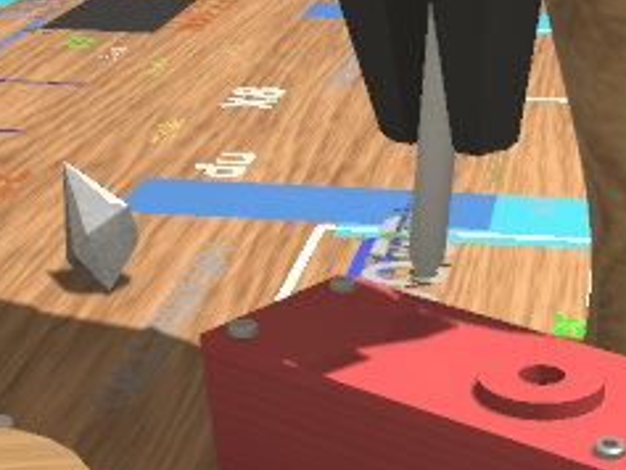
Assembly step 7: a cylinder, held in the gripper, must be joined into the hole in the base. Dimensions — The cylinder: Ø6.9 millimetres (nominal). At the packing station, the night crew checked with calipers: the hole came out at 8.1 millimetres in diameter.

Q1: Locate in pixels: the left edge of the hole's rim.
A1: (517, 374)

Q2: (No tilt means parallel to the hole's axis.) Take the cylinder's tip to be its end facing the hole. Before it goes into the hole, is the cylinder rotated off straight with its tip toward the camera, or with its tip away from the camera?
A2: It's rotated with its tip away from the camera.

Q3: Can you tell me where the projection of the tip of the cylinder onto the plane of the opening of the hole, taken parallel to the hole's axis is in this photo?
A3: (425, 287)

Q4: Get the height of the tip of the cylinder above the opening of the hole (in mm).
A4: 2.4

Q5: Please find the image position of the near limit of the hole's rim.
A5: (542, 384)

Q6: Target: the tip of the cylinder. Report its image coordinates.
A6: (424, 275)

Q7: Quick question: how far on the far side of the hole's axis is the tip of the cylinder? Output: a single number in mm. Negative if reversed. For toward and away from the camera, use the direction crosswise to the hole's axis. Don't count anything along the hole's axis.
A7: 38.9

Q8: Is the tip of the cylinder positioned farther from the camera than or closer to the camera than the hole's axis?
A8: Farther

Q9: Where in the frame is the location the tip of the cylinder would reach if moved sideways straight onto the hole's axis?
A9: (541, 361)

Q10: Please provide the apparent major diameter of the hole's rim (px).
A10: 48

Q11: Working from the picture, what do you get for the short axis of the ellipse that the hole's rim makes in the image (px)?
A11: 20

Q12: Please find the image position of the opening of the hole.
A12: (541, 374)
